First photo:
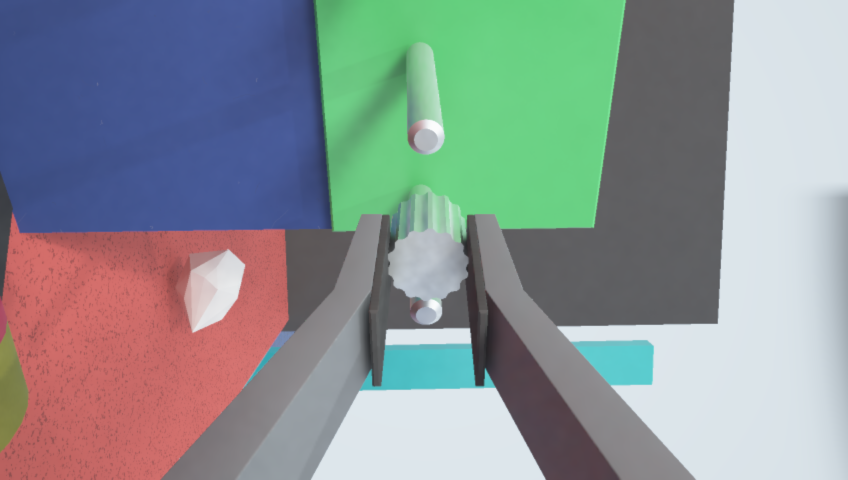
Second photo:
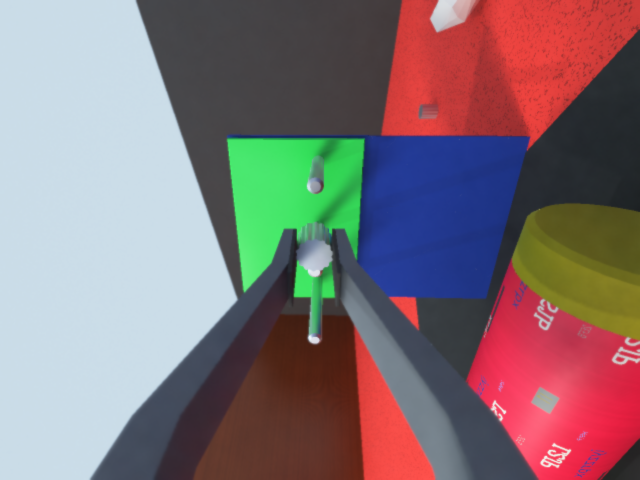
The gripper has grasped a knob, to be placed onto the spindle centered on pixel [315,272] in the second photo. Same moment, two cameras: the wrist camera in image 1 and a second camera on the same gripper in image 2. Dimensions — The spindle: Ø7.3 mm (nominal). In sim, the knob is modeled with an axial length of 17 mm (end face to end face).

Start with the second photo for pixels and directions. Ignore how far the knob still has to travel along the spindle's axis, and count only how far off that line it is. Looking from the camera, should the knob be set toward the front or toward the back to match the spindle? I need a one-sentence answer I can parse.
It should be set toward the back.
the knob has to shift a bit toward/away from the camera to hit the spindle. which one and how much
away, 18.8 mm
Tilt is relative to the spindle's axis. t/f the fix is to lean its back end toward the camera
true
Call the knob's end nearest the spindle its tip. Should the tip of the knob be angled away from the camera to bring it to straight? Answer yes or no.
yes
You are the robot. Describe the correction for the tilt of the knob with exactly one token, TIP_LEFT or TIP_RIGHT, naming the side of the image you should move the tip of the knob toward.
TIP_RIGHT
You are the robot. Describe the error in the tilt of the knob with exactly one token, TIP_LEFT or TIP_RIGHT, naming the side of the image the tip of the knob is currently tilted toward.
TIP_LEFT
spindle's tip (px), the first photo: (426, 139)
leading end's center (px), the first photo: (428, 225)
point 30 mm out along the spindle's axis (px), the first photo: (431, 212)
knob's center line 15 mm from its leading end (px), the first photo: (428, 261)
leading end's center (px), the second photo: (314, 237)
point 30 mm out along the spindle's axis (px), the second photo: (313, 310)
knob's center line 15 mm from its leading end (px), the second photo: (314, 253)
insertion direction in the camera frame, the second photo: [0.03, -0.40, 0.91]
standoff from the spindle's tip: 0.6 mm
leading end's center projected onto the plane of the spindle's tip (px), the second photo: (314, 236)
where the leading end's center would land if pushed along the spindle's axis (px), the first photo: (427, 224)
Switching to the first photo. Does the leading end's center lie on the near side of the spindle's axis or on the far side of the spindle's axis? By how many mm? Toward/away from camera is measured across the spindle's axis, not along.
far side, 18.8 mm
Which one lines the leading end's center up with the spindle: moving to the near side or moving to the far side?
near side
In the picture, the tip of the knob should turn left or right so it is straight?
left
